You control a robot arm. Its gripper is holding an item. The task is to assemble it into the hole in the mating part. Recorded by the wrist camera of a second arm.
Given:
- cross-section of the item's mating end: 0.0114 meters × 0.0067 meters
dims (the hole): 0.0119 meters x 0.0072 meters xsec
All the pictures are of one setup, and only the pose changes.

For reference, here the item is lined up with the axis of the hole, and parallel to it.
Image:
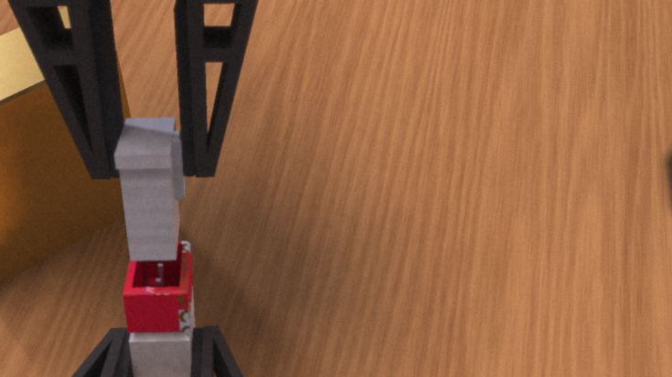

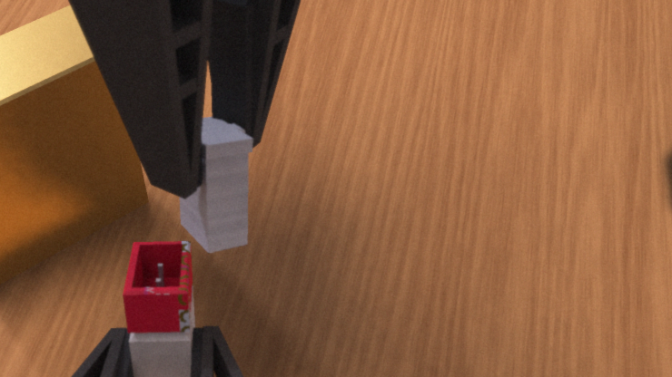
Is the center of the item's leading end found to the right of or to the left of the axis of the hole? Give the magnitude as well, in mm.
right, 9 mm

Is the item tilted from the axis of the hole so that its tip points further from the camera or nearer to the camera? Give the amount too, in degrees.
nearer, 6 degrees
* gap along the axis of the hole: 3 mm

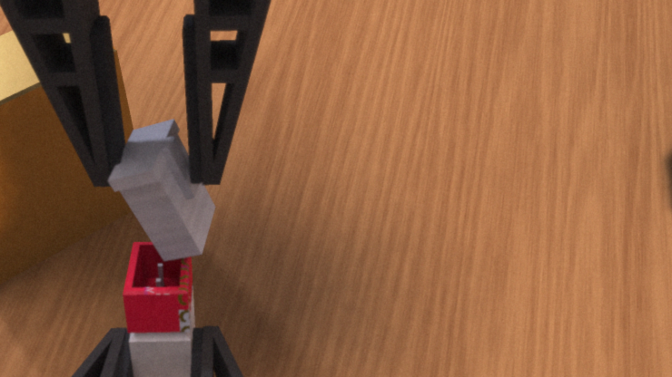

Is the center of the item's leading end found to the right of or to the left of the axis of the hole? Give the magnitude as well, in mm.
right, 6 mm

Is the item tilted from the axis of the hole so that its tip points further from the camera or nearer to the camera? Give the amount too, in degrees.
further, 5 degrees
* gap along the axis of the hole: 2 mm

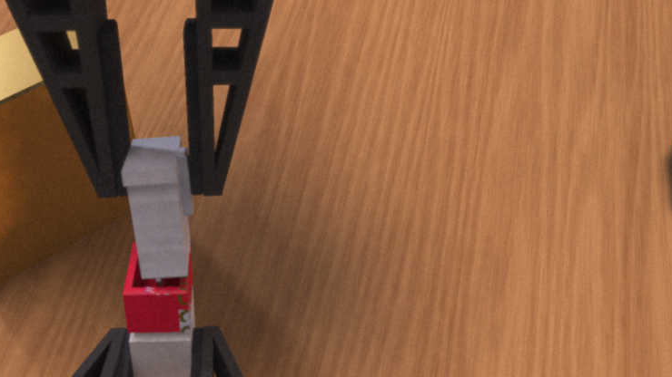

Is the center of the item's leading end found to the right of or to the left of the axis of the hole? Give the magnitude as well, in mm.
right, 1 mm

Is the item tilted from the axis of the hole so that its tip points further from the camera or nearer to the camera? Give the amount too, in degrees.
nearer, 4 degrees
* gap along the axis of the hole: 2 mm

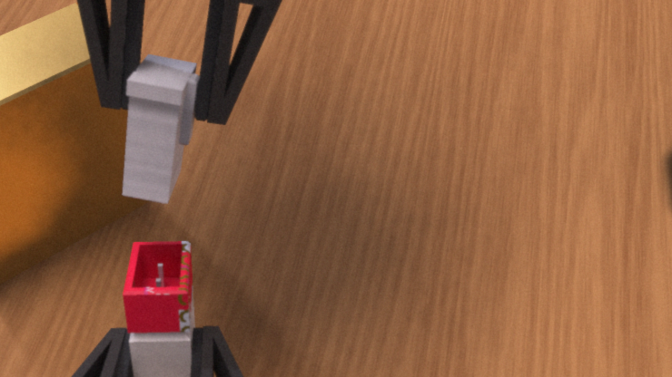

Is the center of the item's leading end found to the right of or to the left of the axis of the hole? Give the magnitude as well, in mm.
0 mm
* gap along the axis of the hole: 12 mm

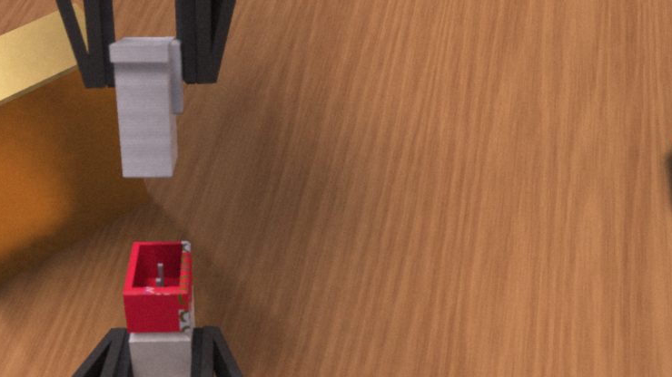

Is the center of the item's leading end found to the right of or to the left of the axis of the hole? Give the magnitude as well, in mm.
0 mm

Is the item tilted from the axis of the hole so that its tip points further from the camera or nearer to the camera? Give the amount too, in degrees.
nearer, 10 degrees
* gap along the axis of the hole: 16 mm
